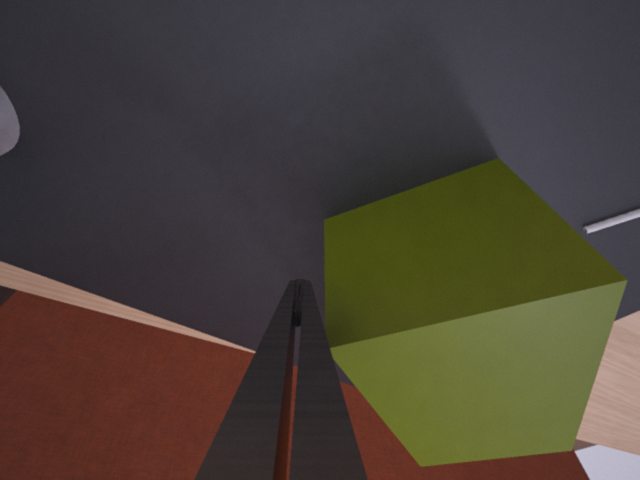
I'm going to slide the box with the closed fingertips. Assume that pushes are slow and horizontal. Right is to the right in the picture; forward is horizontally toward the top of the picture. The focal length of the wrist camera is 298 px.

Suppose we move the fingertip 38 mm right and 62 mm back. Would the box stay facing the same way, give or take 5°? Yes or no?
No

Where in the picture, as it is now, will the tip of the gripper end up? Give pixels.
[372, 359]

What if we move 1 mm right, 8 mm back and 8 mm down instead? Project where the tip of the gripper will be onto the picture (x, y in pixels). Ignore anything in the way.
[305, 284]

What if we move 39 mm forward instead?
[296, 212]
